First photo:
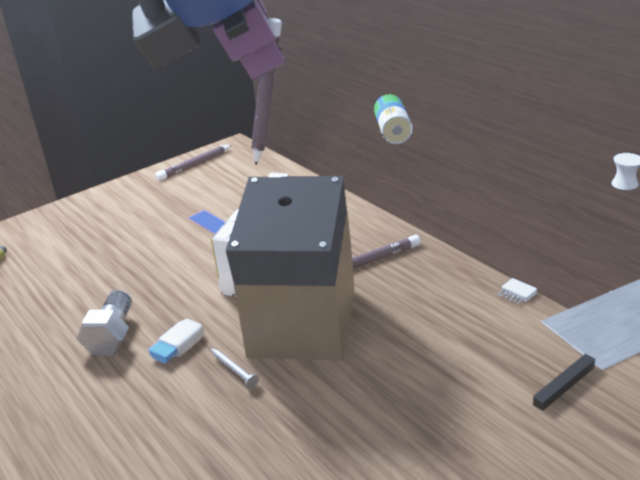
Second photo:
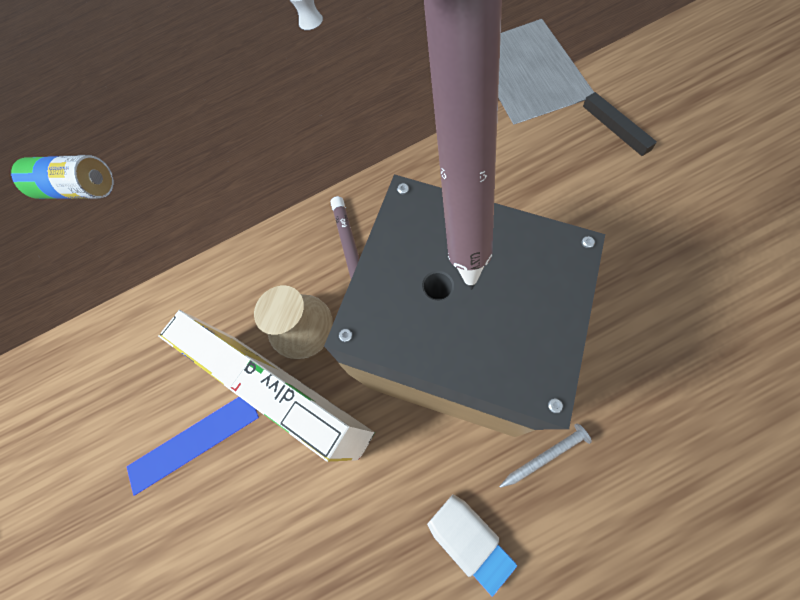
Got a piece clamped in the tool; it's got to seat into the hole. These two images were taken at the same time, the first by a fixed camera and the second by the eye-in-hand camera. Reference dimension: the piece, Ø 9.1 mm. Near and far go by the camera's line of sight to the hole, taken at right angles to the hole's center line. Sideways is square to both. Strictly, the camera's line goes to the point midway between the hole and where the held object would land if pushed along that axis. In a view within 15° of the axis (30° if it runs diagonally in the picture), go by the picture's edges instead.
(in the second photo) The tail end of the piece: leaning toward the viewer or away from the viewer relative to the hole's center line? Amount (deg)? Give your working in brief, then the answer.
If it were straight, the piece would be seen about 23° from end-on
It's seen about 37° from end-on
Its tail end leans 37 - 23 = 14° away from the viewer, so its leading end points toward the viewer
So: away, 14 degrees

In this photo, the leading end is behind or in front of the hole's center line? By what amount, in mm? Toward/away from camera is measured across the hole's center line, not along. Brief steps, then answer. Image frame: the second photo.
The second photo: leading end at x=471, y=288, hole at x=438, y=285
The first photo: leading end at x=255, y=164, hole at x=285, y=201
Let g be the gap along the axis, d the offset away from the second photo's camera, and s the offset to the right in the second photo
s ≈ 8.9 mm
In the second photo it looks 1.3 mm out along the axis: 0.37 g + 0.93 d - 0.08 s = 1.3
In the first photo it looks 27.0 mm out along the axis: 0.79 g - 0.18 d - 0.59 s = 27.0
Solving: g = 37.9 mm, d = -12.9 mm
So: in front, 12.9 mm

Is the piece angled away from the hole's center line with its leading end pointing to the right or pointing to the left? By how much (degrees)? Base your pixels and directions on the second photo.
right, 15 degrees

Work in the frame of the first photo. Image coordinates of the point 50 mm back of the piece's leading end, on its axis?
x=265, y=93

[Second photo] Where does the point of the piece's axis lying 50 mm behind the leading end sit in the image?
x=464, y=59

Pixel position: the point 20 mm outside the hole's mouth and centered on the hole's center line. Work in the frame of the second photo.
x=444, y=261

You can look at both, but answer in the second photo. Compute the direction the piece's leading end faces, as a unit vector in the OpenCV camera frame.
[0.17, 0.58, 0.80]

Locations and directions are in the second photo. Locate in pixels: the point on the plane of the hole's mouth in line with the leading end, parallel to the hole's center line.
x=450, y=328

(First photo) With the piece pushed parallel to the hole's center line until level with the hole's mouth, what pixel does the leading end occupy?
x=264, y=209
